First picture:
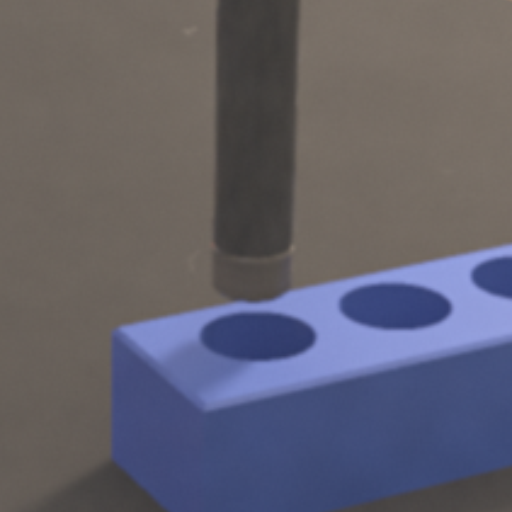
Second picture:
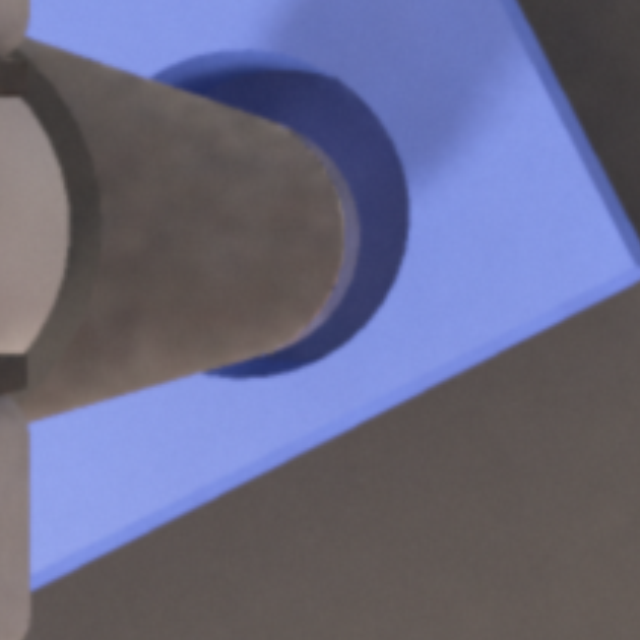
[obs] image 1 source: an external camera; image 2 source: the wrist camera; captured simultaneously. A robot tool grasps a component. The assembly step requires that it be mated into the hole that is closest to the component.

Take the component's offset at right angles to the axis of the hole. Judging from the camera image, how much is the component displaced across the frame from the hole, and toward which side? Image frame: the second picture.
1.3 mm toward the right
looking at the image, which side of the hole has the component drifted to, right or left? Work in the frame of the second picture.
right
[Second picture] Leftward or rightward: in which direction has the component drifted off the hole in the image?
Rightward
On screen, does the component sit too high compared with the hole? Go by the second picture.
No
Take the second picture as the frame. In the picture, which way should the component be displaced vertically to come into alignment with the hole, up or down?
Up
